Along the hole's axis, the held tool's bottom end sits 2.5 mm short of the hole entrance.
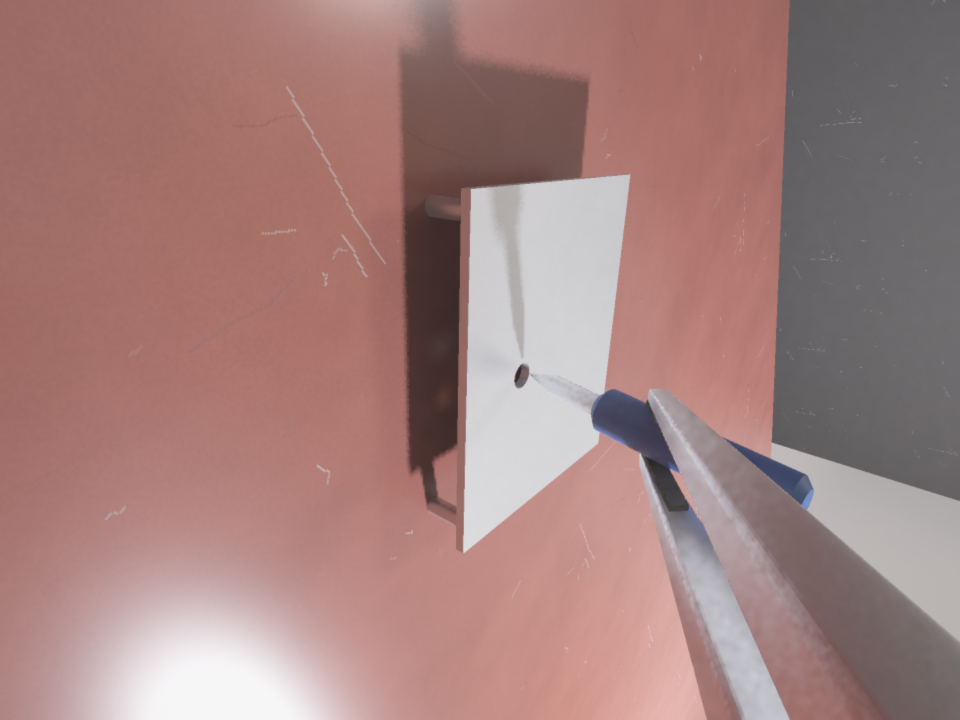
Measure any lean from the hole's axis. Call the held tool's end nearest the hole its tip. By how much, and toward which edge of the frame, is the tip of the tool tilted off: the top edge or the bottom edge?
7° toward the top edge

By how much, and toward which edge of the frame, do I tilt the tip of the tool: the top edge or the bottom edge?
7° toward the bottom edge

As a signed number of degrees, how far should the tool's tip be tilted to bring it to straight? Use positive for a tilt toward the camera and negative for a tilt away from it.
+7°
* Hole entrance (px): (521, 375)
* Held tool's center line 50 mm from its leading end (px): (700, 455)
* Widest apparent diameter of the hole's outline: 27 px
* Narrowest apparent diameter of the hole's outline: 13 px
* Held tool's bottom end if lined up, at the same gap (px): (529, 378)
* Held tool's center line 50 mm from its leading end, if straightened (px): (717, 432)
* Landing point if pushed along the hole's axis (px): (522, 371)
